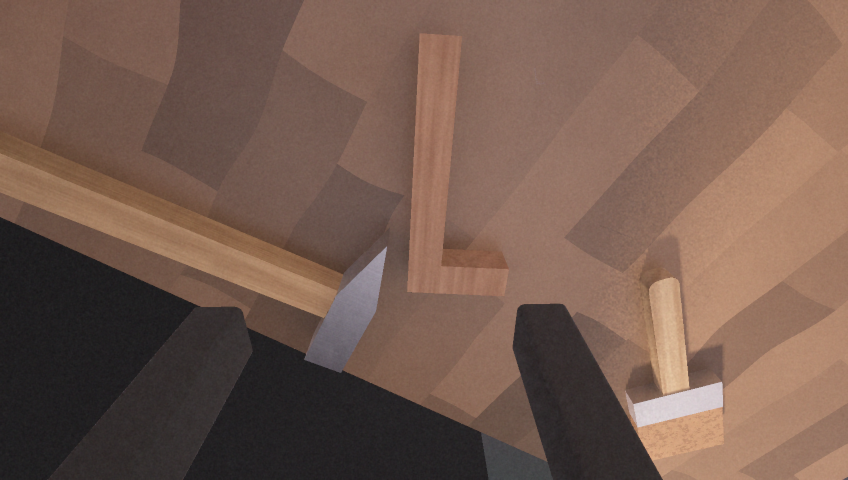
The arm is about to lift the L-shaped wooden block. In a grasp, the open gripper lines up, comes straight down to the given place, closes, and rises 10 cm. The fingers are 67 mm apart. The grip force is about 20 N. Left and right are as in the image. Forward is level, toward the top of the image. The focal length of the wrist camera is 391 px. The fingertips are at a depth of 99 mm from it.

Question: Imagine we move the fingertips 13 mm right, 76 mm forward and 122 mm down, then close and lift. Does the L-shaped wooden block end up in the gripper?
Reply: No

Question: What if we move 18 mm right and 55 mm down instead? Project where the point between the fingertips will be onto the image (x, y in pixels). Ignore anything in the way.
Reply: (441, 233)

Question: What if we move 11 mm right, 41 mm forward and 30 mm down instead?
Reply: (425, 137)

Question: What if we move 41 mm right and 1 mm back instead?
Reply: (540, 328)

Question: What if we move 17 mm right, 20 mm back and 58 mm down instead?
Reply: (437, 274)
